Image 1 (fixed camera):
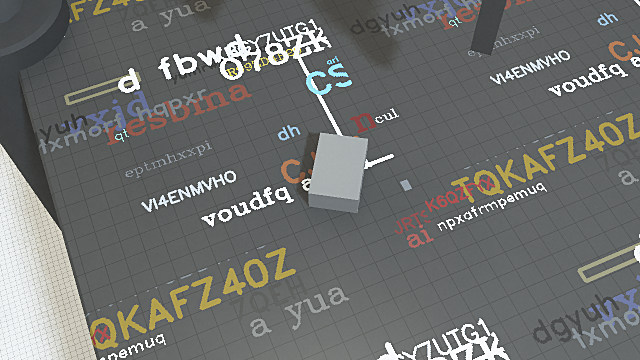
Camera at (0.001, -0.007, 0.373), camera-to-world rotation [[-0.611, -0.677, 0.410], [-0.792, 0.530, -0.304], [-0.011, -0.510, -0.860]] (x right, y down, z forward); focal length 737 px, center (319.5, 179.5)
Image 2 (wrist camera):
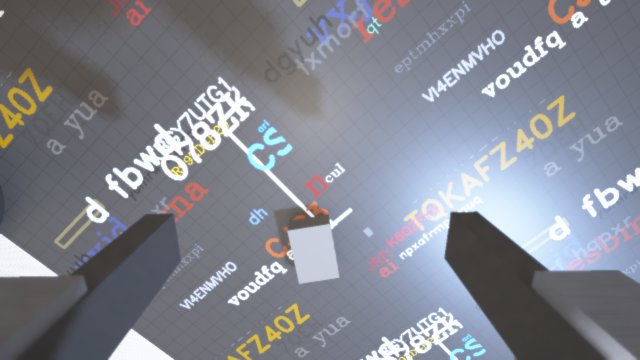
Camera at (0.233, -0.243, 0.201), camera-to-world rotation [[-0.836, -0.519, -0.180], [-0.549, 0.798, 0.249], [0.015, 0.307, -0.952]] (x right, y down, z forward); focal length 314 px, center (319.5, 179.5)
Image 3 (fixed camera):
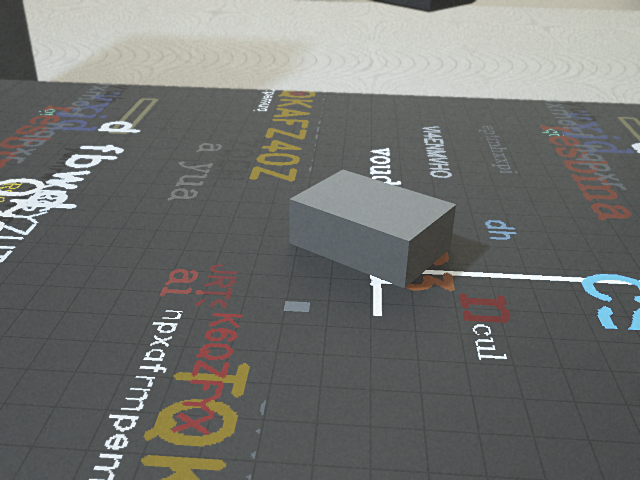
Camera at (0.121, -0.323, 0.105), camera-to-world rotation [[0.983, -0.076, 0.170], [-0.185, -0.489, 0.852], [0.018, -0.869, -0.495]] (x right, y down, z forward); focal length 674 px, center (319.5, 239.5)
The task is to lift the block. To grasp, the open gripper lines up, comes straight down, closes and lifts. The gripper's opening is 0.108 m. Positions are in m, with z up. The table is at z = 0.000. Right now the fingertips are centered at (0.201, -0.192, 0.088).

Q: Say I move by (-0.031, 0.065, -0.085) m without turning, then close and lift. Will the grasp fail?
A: No.

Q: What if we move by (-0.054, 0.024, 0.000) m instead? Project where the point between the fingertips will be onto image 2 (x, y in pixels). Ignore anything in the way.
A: (385, 334)

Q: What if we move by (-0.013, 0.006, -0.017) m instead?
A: (330, 241)

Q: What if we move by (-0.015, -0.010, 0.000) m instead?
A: (358, 236)

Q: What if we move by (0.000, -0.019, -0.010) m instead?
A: (338, 190)

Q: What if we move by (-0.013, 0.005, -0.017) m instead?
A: (331, 239)

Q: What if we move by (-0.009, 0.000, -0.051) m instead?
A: (326, 200)

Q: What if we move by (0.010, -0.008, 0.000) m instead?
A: (303, 208)
